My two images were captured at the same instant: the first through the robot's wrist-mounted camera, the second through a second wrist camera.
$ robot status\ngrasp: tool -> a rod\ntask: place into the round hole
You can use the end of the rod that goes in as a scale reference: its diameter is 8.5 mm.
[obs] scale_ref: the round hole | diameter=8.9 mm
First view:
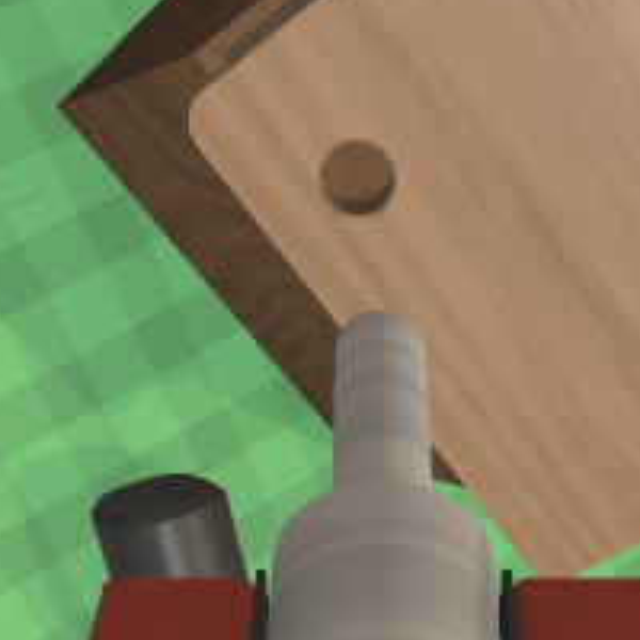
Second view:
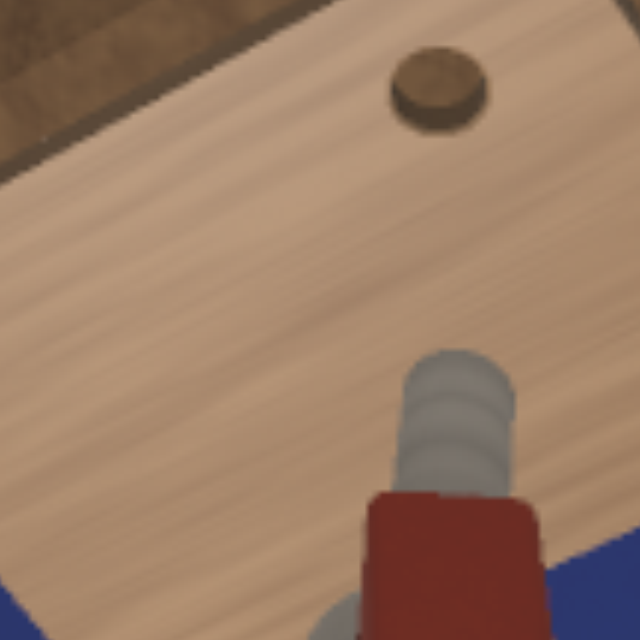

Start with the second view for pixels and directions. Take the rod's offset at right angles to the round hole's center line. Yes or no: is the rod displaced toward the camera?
No
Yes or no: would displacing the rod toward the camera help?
Yes
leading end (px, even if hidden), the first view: x=380, y=344
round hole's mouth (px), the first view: x=356, y=180
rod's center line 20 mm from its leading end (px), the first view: x=381, y=480
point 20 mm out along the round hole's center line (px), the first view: x=353, y=252
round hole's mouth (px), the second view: x=439, y=92
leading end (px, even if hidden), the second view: x=459, y=389
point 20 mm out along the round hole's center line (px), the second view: x=450, y=211
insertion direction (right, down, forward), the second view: [0.07, -0.37, 0.93]
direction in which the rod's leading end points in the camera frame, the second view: [0.17, -0.37, 0.91]
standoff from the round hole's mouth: 40.1 mm
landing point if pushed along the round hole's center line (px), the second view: x=434, y=119
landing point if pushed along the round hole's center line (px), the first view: x=381, y=181
